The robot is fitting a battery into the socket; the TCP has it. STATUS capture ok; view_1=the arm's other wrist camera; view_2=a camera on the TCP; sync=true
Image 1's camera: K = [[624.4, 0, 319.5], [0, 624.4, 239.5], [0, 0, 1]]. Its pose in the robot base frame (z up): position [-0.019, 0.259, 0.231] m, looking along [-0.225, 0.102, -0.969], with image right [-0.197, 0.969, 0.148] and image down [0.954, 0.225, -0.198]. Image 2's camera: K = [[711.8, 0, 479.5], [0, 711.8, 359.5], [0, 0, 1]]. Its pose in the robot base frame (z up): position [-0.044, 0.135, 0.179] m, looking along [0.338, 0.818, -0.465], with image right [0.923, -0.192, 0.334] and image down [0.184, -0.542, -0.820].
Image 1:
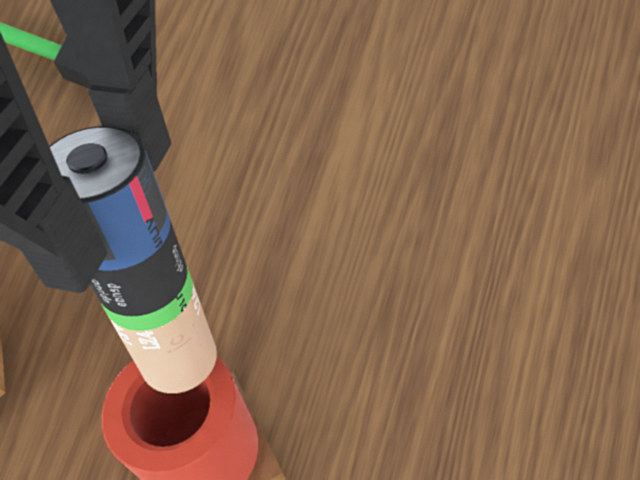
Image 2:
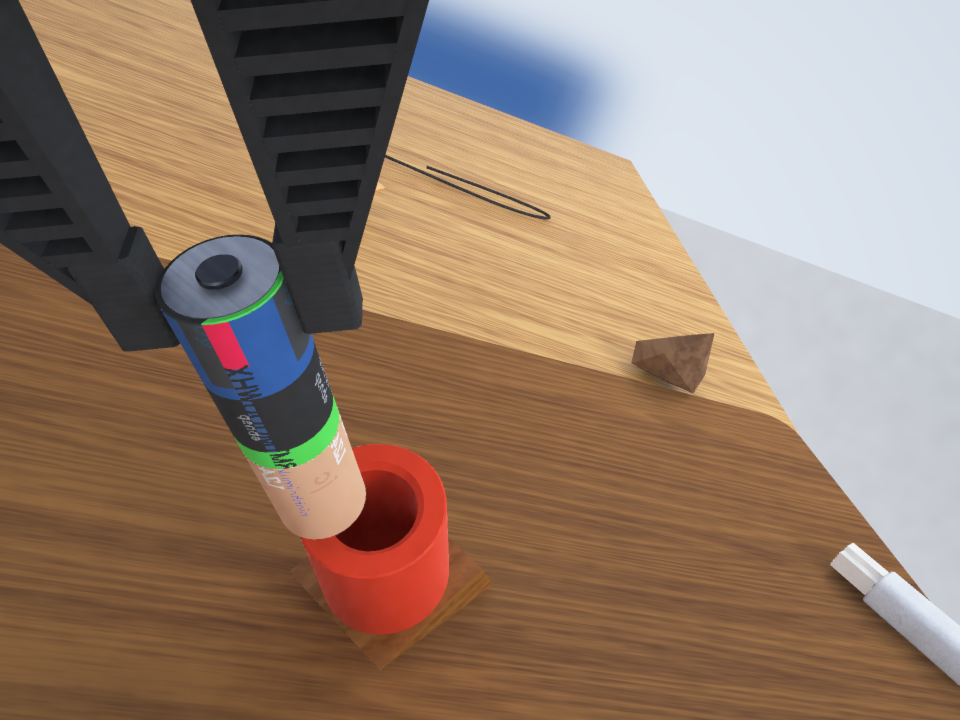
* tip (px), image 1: (179, 358)
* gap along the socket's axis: 0.004 m
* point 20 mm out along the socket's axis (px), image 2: (361, 457)
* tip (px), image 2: (322, 499)
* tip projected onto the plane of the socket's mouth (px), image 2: (325, 508)
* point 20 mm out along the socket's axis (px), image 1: (142, 368)
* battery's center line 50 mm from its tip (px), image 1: (116, 222)
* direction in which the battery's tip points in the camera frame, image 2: [0.05, 0.64, 0.77]
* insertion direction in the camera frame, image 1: [0.08, 0.59, 0.81]
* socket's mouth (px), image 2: (372, 505)

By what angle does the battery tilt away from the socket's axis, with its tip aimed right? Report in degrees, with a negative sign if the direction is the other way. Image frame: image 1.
-2

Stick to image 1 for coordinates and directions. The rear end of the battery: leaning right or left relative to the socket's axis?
right
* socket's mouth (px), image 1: (168, 403)
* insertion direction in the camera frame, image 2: [-0.02, 0.63, 0.77]

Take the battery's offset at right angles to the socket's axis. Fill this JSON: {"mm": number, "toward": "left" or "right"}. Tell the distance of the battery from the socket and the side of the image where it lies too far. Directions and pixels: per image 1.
{"mm": 2, "toward": "right"}
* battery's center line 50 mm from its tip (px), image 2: (252, 344)

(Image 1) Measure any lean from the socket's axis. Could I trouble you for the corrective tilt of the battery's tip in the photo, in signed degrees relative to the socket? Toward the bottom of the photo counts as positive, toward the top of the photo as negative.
-4°

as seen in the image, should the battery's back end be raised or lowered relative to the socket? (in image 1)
it should be lowered.
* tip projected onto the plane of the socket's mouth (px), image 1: (183, 365)

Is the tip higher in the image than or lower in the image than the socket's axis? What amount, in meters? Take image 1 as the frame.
higher, 0.010 m

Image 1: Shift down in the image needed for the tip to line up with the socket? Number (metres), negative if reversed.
0.010
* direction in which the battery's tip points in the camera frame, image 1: [0.05, 0.64, 0.77]
